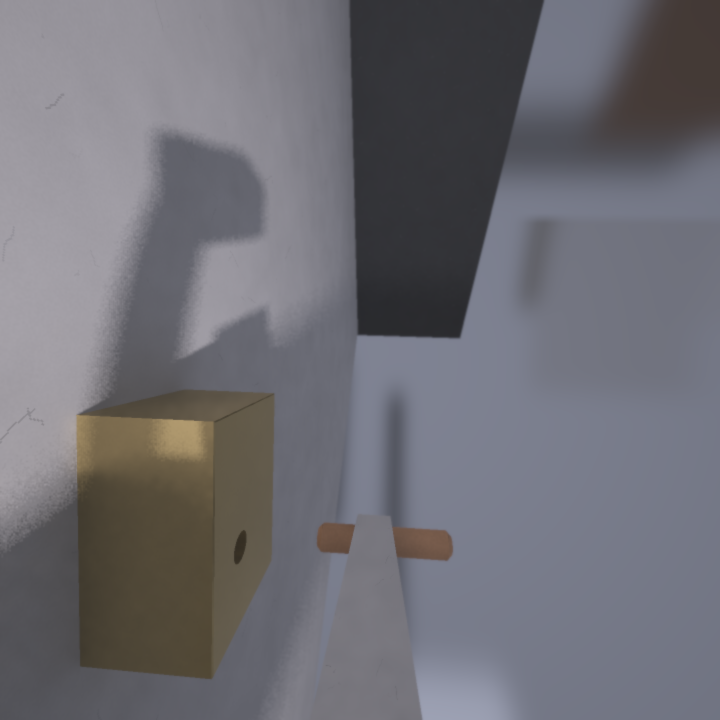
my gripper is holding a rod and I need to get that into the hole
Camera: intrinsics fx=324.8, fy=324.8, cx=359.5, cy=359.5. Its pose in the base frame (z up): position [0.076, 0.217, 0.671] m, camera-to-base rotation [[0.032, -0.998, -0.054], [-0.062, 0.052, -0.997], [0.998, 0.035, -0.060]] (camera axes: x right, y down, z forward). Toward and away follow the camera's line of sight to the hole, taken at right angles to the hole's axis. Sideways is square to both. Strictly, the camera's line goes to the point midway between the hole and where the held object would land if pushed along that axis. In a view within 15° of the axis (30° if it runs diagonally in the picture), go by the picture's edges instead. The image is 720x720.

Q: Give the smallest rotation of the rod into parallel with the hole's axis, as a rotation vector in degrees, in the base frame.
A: [0, 0, 0]
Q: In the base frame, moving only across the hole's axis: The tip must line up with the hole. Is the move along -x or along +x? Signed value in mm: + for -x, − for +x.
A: 1
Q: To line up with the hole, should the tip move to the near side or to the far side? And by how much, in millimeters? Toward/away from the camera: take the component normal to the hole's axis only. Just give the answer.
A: 5 mm to the near side
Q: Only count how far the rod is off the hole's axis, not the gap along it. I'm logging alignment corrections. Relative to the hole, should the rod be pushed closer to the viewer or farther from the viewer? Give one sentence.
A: It should be pushed closer to the viewer.
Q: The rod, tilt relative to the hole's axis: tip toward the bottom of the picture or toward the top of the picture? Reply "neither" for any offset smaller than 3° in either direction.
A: neither
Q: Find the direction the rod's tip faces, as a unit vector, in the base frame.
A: [0.00, 0.01, -1.00]
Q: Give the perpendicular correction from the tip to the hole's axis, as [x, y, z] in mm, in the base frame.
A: [-1.0, 7.1, 0.0]
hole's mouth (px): [240, 546]
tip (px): [318, 536]
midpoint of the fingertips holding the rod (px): [373, 535]
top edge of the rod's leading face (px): [319, 527]
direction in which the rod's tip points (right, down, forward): [-1.00, -0.04, 0.05]
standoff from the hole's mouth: 25 mm
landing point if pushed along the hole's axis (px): [249, 531]
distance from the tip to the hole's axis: 7 mm
